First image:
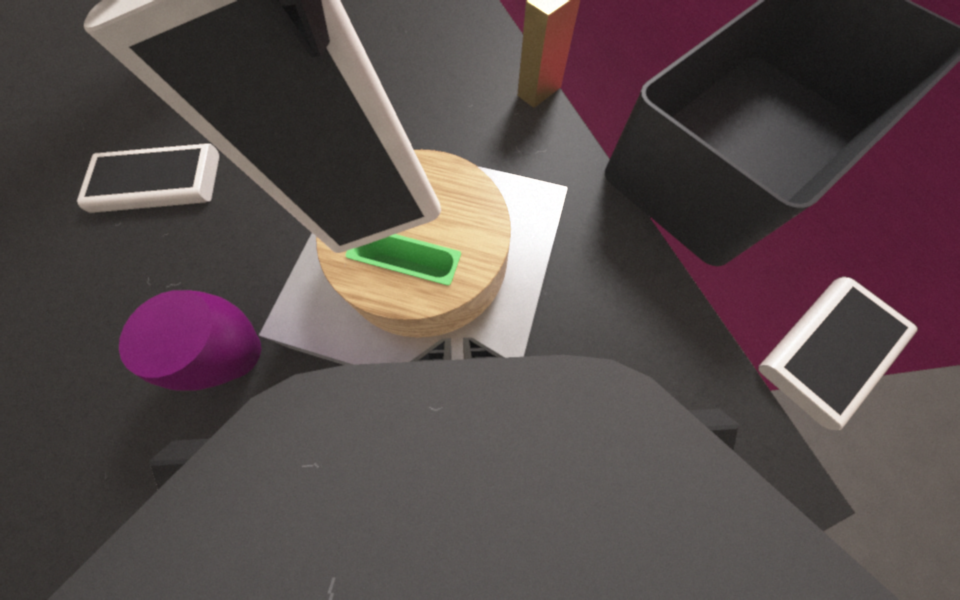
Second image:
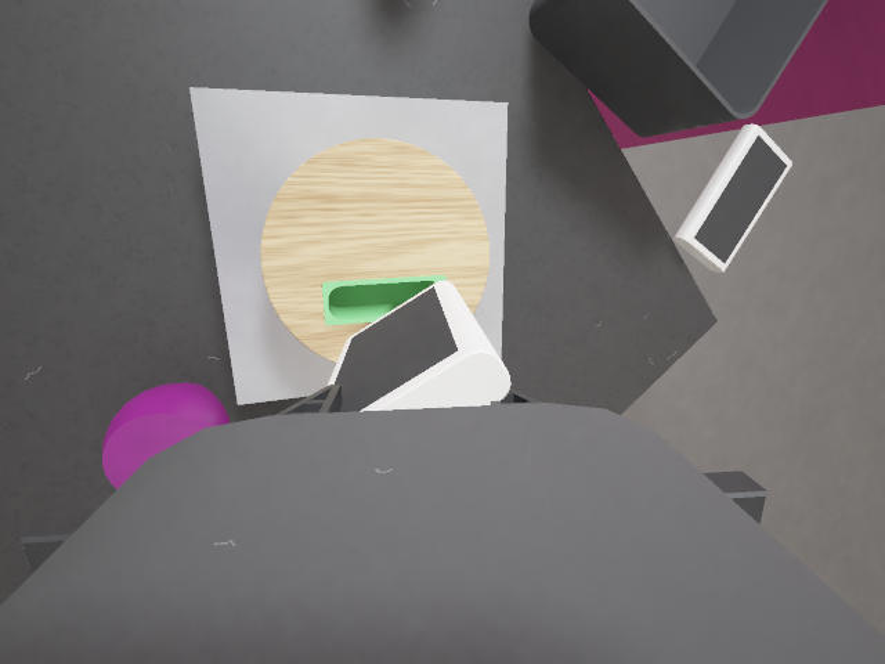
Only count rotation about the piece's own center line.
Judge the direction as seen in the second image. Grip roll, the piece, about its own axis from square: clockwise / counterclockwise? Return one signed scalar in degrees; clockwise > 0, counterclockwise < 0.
-31
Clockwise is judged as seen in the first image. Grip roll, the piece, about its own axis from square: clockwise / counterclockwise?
counterclockwise
